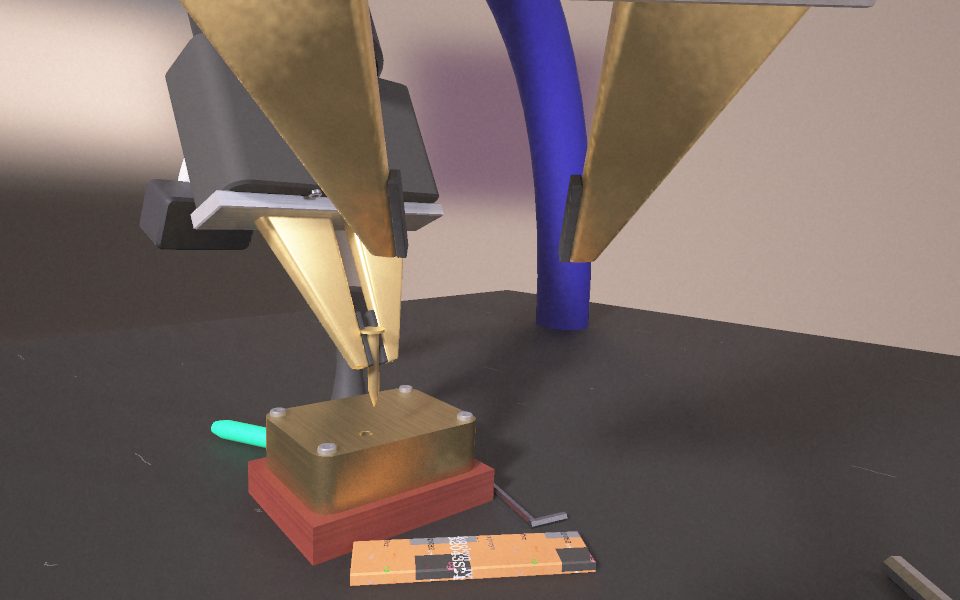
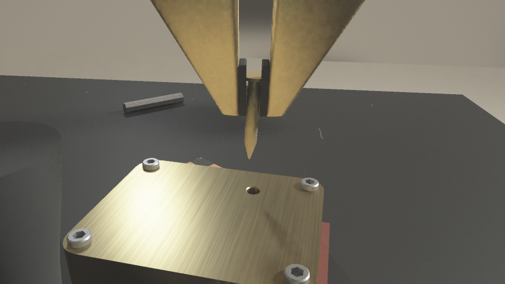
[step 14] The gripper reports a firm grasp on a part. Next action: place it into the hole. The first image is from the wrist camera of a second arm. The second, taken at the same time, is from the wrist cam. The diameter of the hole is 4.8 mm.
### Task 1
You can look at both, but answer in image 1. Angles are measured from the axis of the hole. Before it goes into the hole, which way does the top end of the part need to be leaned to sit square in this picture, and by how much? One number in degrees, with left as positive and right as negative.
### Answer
-2°

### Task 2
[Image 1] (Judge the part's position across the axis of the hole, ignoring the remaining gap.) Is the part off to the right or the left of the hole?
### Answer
It's off to the right.

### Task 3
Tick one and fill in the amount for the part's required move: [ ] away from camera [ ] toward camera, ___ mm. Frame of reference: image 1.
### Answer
Away from camera, 1.1 mm

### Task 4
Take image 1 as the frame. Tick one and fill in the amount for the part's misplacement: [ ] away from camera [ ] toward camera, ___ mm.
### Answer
Toward camera, 1.1 mm
